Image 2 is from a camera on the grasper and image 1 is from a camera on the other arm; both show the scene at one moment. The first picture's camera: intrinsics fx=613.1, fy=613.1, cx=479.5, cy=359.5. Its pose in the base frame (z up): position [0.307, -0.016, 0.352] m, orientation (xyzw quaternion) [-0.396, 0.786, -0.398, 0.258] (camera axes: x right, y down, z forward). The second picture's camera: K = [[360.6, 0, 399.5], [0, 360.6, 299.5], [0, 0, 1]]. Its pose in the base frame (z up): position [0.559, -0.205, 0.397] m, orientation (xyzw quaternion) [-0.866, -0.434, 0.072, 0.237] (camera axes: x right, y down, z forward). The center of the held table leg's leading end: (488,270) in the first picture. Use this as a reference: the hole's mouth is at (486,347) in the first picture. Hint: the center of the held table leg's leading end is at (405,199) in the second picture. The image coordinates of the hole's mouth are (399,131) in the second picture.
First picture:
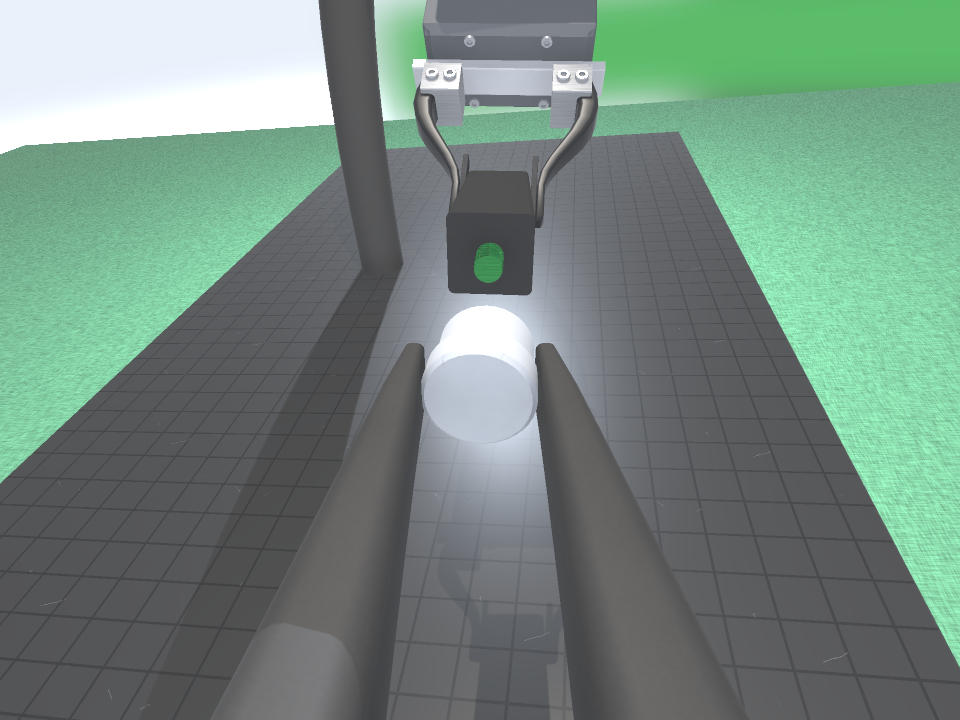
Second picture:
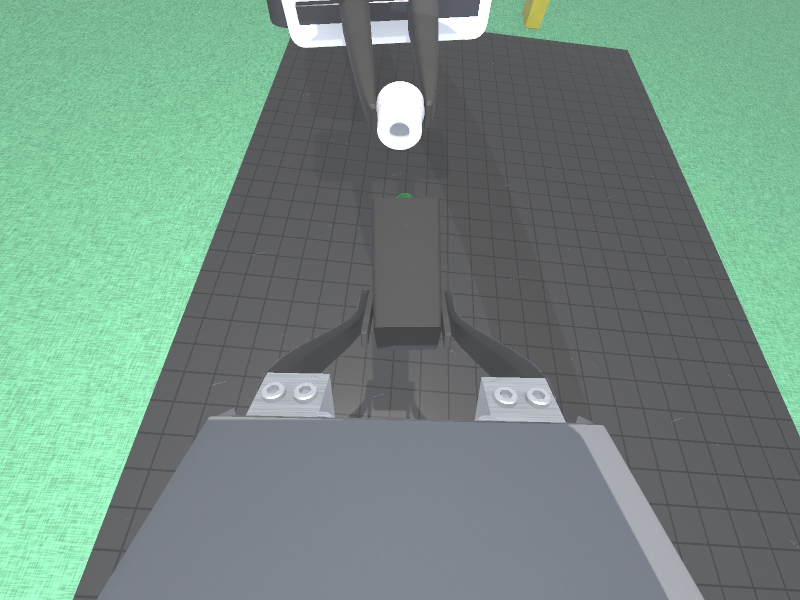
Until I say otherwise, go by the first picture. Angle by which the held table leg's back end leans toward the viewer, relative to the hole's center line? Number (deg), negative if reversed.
0
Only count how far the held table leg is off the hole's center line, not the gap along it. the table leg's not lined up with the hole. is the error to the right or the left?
to the left
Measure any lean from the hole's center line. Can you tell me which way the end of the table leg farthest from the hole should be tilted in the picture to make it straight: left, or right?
Right
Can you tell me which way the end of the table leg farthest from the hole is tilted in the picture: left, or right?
Left
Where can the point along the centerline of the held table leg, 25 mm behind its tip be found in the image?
(492,242)
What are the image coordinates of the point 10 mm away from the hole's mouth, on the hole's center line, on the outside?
(490,328)
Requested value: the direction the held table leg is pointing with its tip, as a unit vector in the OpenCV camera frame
[-0.07, 0.54, -0.84]
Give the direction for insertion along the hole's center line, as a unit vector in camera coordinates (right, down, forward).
[-0.10, 0.54, -0.84]
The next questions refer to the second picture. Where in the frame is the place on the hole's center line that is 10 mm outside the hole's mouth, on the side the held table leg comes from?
(399,144)
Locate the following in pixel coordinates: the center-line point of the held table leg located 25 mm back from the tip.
(405,241)
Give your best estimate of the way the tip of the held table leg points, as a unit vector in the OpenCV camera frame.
[-0.01, -0.89, 0.45]
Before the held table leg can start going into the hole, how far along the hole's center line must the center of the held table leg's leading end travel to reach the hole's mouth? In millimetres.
49.6 mm
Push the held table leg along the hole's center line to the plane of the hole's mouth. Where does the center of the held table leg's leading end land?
(406,131)
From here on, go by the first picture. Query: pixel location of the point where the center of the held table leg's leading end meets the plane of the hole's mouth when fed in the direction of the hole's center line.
(472,346)
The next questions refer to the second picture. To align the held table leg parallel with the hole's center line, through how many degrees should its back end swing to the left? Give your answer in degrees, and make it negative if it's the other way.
2
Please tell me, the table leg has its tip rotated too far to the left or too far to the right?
Too far to the left.
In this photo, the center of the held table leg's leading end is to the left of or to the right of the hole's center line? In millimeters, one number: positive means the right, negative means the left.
4.0
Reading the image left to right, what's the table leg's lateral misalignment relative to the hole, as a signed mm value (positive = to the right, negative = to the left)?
+4.0 mm
